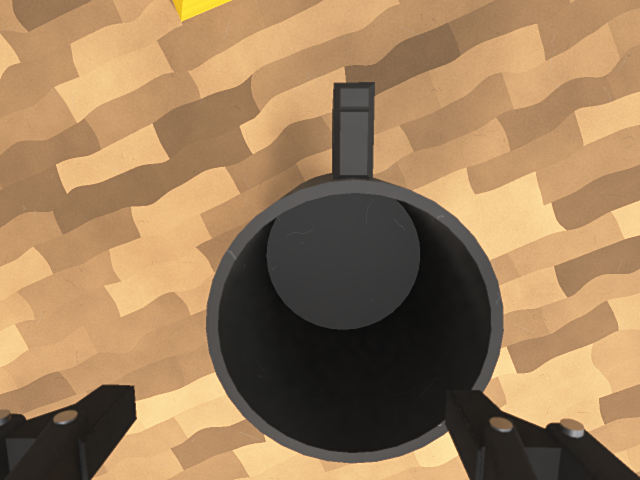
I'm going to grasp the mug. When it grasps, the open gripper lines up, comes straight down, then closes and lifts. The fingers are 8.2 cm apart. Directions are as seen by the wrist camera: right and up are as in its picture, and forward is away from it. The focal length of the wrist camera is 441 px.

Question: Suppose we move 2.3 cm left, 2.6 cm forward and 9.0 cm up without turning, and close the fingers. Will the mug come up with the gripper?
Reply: No

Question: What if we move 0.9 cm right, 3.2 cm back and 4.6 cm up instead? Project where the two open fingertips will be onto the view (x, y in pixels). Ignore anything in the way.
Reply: [111, 227] and [539, 230]

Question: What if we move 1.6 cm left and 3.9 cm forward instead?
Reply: [136, 361] and [368, 364]
